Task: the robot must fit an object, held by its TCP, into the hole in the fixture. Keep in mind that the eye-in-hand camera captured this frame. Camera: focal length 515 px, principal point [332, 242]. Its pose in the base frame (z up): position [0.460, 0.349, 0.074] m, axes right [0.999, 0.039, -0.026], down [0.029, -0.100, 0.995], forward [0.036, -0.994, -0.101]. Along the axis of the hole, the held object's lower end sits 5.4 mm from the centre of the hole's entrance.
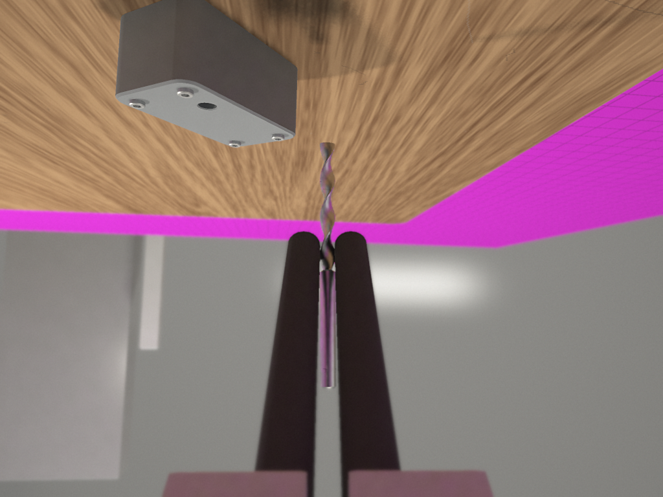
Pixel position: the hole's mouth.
[207, 106]

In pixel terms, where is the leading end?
[327, 143]

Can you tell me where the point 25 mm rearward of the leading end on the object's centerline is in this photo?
[327, 222]

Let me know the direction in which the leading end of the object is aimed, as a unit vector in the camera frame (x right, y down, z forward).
[0.00, -0.97, 0.25]

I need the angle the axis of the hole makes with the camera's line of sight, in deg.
70

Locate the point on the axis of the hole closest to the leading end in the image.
[206, 125]

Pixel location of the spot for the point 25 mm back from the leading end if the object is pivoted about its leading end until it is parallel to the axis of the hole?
[325, 224]

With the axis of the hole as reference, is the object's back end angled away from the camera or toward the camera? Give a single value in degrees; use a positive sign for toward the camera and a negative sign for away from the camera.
+9

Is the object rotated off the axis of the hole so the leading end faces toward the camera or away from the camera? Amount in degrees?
9° away

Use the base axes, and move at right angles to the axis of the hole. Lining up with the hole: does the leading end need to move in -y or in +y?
+y

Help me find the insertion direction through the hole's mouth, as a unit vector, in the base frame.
[0.00, 0.00, -1.00]

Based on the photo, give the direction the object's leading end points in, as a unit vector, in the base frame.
[-0.02, -0.15, -0.99]

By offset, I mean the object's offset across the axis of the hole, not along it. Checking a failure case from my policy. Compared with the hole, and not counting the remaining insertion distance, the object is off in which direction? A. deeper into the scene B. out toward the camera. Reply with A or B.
A

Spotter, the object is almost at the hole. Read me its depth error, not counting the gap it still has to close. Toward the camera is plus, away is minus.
-10 mm
